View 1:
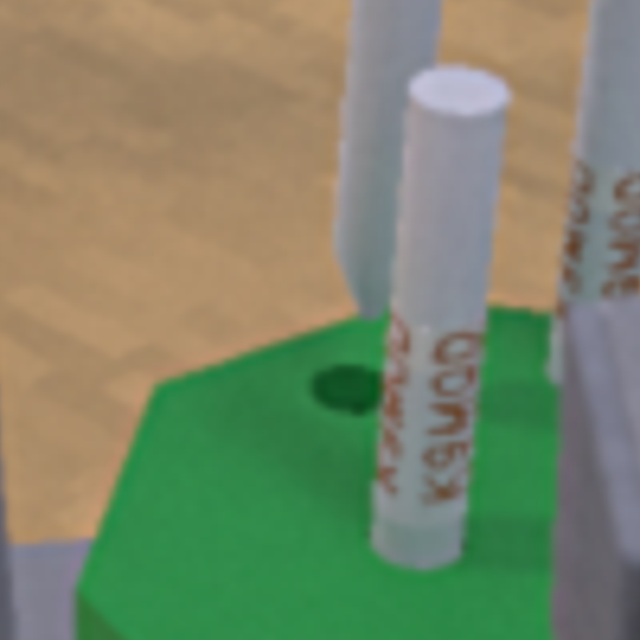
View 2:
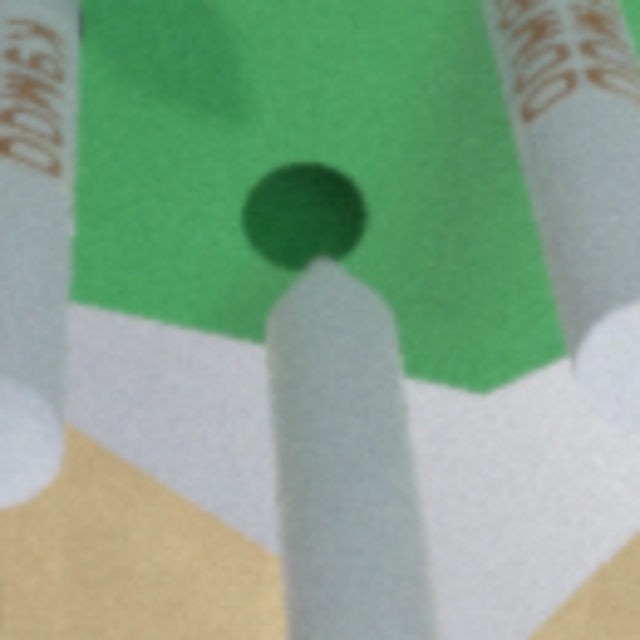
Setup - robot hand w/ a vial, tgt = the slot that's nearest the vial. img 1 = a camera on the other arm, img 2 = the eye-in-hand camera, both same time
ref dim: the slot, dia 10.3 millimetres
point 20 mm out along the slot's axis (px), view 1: (364,241)
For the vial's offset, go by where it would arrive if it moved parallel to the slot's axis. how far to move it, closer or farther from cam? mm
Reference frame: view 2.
farther, 2.0 mm
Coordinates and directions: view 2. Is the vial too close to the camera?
Yes.
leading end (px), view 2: (323,272)
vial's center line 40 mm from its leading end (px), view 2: (360,609)
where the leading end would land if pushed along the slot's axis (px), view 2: (314,194)
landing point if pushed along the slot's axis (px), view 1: (363,399)
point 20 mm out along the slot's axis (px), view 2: (319,358)
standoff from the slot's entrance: 11.5 mm
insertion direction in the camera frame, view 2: [0.00, -0.41, 0.91]
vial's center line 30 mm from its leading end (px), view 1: (390,83)
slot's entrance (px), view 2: (304,217)
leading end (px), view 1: (369,315)
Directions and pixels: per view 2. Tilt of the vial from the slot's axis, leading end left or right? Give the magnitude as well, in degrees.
0°
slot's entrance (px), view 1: (353,389)
